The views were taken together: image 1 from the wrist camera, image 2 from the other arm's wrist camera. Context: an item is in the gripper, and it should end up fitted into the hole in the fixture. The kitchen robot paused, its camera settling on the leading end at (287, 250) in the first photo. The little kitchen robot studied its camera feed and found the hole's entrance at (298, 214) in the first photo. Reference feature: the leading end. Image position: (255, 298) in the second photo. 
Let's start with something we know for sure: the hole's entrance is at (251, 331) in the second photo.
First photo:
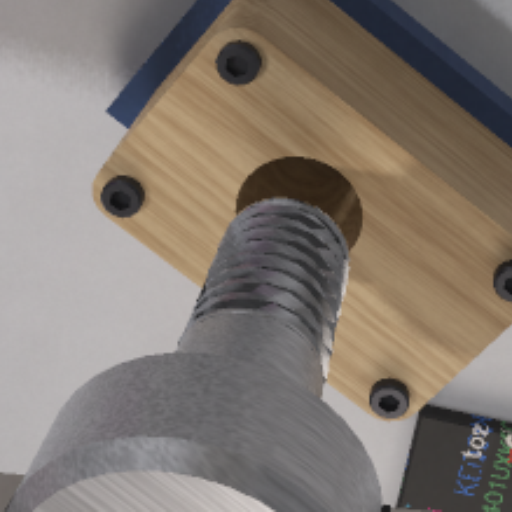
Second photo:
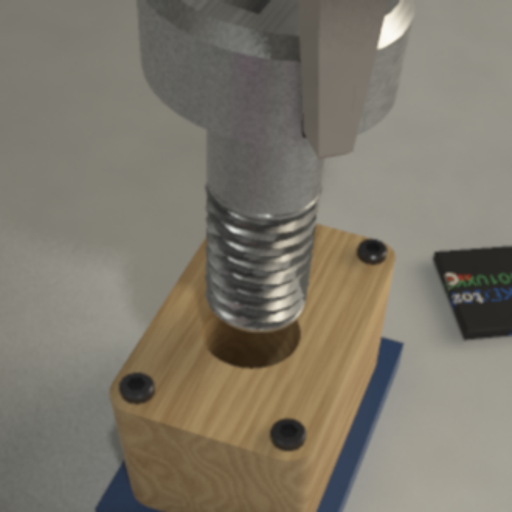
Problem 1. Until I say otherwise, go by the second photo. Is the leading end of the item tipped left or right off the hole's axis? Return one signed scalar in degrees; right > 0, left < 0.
-3
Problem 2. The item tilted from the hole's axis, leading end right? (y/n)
no
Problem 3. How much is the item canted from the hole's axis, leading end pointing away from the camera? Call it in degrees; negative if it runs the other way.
1
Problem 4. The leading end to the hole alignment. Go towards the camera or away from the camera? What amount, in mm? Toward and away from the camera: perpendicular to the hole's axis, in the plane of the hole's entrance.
0.1 mm away
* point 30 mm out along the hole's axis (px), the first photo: (263, 337)
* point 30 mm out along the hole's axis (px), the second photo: (250, 201)
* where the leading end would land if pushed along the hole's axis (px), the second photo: (256, 332)
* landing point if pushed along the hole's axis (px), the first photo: (296, 219)
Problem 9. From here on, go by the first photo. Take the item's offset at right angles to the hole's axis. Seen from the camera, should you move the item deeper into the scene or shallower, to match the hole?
Shallower
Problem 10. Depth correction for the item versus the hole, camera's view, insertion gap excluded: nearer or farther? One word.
nearer
